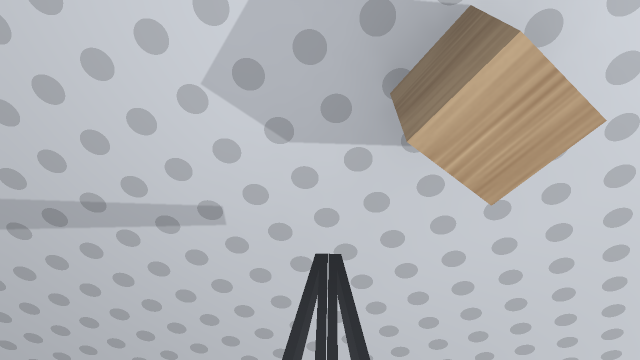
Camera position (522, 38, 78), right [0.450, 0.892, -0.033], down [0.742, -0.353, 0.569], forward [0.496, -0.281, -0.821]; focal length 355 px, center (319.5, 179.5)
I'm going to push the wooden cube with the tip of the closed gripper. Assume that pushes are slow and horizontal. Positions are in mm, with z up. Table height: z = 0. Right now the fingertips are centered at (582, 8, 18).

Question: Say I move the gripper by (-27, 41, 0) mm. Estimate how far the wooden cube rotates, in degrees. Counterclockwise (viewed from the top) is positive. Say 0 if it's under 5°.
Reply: -33
